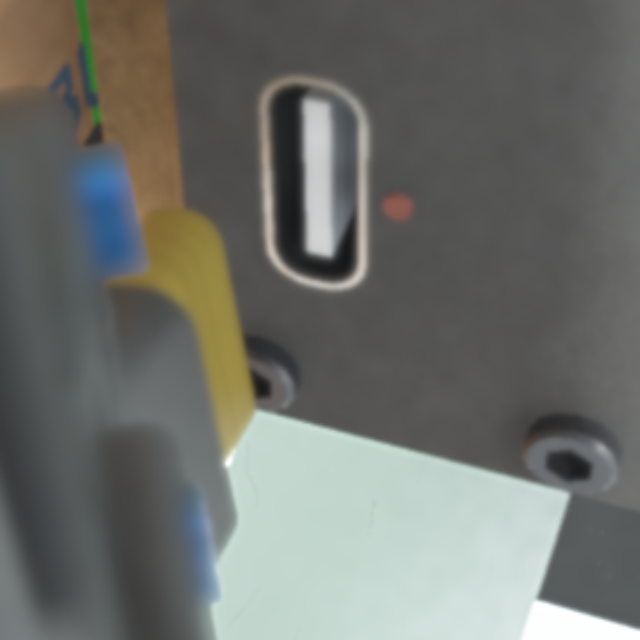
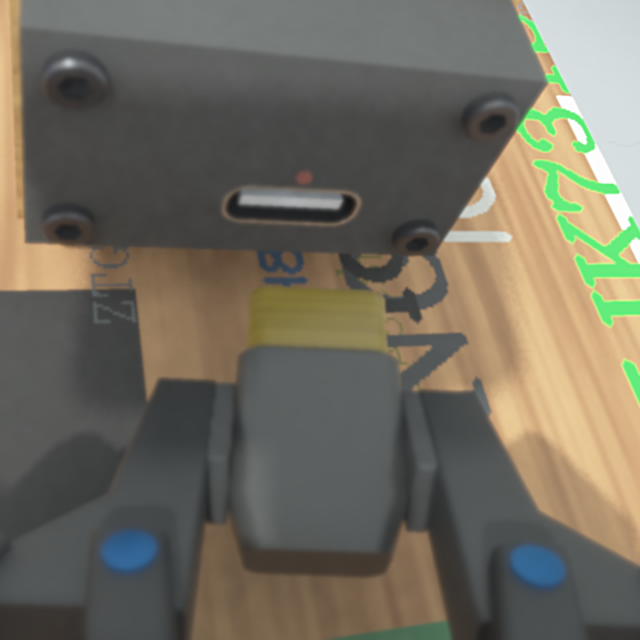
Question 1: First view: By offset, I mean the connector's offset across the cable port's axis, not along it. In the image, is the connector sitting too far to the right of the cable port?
No

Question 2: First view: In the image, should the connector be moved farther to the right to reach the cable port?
Yes

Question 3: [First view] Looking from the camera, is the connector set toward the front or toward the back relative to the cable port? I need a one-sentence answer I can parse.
It is set toward the back.

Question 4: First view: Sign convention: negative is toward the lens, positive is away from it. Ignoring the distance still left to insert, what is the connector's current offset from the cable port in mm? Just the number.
3.8

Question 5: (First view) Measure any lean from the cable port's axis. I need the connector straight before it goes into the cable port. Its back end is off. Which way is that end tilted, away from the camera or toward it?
Toward the camera.

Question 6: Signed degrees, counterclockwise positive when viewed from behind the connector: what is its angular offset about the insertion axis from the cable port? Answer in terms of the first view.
+11

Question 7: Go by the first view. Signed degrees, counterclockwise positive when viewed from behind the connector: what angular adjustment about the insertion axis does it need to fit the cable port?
-11

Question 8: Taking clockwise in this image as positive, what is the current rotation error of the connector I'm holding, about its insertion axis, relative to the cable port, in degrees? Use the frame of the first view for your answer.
-11°
